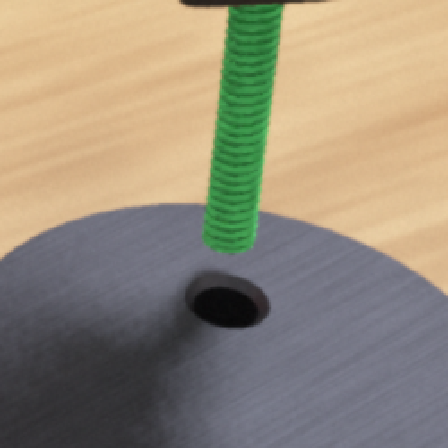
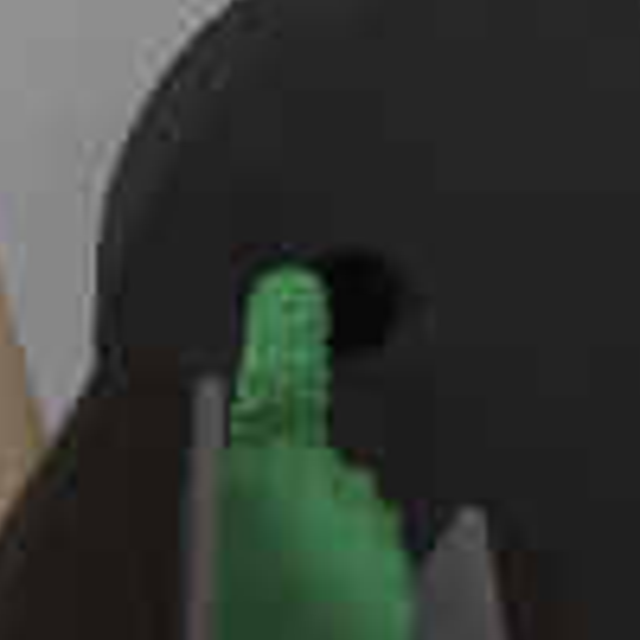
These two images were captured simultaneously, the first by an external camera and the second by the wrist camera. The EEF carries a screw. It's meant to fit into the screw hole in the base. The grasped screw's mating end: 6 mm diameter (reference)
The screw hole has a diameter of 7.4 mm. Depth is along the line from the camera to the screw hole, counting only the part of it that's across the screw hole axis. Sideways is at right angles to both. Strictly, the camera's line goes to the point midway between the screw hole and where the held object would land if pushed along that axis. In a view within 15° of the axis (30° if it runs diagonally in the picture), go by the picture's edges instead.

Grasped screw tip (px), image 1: [228, 240]
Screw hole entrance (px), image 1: [227, 301]
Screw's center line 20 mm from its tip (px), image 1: [245, 91]
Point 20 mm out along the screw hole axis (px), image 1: [260, 165]
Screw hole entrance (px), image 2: [351, 311]
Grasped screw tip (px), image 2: [290, 307]
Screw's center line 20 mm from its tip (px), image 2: [281, 424]
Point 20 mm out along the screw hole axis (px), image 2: [392, 416]
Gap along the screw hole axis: 4.6 mm
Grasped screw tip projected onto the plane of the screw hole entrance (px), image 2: [284, 287]
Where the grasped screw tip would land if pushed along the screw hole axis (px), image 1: [221, 270]
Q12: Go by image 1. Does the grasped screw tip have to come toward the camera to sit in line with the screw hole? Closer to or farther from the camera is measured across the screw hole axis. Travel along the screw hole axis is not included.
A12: Yes
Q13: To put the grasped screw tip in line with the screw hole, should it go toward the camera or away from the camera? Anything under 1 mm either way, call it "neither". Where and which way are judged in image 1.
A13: Toward
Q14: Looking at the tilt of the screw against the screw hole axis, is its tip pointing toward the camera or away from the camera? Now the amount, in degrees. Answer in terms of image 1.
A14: Toward, 5°
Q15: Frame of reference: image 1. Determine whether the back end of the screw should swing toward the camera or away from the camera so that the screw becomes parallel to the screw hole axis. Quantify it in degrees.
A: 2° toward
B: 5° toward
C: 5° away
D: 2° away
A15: B
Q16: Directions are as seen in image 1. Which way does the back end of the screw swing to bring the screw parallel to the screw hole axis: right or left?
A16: Right
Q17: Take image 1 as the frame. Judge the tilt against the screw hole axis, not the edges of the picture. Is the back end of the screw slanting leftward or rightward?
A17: It slants leftward.
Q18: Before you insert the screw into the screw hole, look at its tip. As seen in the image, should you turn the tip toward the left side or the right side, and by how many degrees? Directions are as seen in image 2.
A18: The left side, 7 degrees
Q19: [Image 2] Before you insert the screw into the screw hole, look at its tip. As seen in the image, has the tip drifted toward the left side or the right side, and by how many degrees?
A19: The right side, 7 degrees
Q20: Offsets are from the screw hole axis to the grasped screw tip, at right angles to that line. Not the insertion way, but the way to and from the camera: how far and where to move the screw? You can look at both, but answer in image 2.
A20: 3.5 mm farther from the camera
